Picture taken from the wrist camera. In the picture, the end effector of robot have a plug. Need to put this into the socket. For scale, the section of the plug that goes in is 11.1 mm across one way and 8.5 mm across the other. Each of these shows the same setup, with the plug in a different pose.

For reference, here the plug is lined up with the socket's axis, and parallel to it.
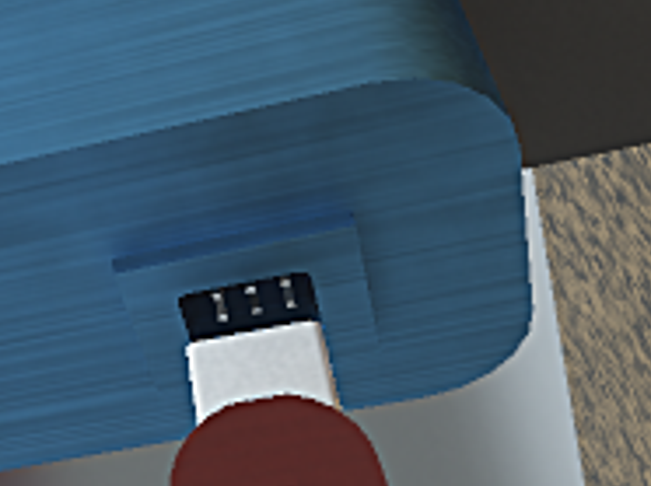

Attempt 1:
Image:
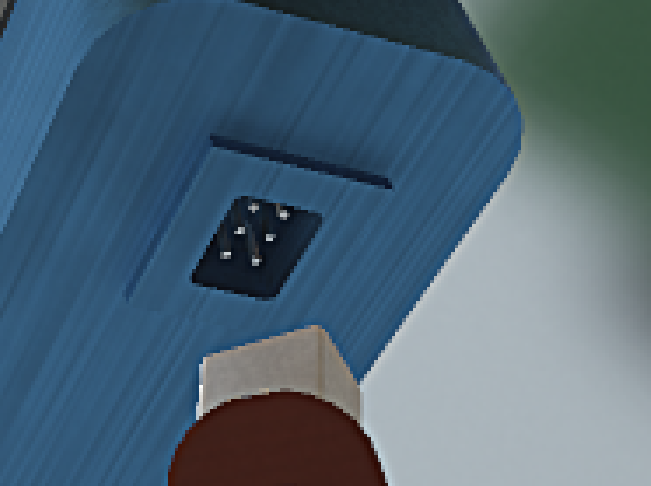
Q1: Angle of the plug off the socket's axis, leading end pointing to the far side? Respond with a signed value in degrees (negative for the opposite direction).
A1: 7

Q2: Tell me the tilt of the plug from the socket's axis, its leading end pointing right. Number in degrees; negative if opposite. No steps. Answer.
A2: 12

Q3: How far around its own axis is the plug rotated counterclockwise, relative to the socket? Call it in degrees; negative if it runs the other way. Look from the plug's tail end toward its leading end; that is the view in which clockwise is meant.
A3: -40

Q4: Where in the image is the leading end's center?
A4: (281, 373)

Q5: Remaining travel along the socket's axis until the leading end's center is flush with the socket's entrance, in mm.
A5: 13.6 mm
